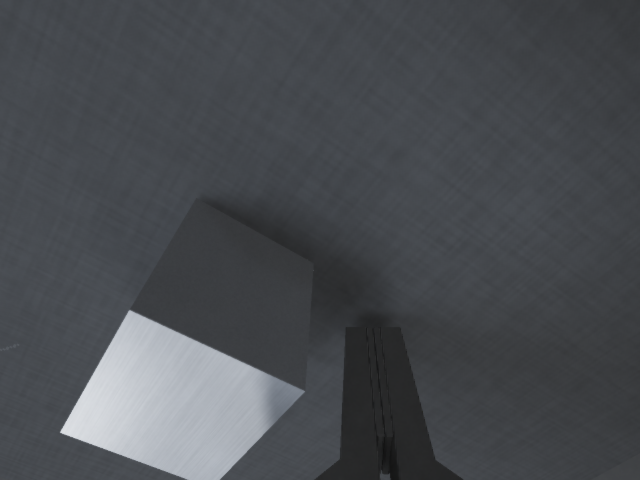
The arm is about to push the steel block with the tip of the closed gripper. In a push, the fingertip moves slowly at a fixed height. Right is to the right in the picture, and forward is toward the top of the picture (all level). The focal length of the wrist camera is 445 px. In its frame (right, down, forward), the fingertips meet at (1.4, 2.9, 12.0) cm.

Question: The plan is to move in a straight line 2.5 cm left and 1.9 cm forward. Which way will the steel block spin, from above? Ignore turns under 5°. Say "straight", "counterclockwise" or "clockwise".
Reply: counterclockwise

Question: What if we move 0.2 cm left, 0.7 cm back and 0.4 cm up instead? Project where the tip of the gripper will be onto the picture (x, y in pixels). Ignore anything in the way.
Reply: (363, 377)

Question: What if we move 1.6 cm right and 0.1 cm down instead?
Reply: (430, 343)

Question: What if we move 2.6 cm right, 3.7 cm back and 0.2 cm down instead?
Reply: (445, 429)

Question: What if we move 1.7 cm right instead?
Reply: (433, 347)
